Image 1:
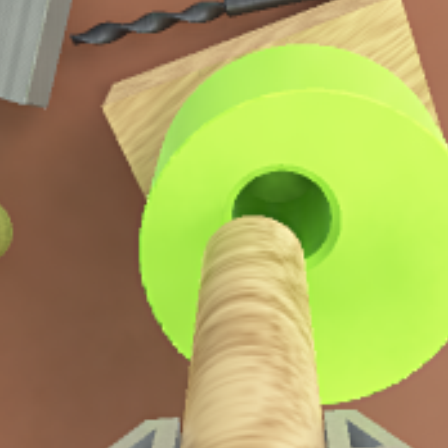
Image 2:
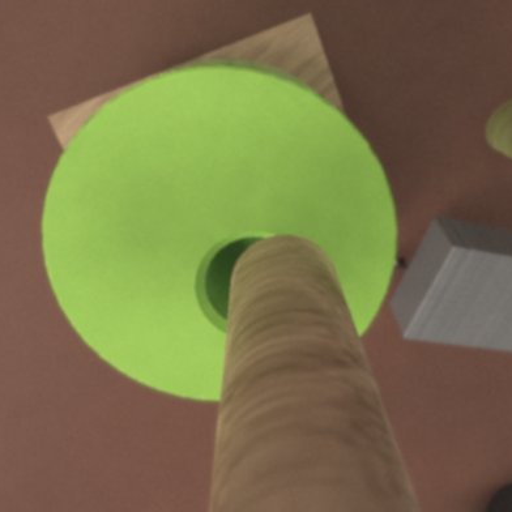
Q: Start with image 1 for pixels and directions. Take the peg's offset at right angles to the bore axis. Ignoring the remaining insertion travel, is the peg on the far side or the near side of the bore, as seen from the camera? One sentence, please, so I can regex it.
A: It is on the far side.
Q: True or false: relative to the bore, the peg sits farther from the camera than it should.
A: True
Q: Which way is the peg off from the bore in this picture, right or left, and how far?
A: Left, 5.7 mm
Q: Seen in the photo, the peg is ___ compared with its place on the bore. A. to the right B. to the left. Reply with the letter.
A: B
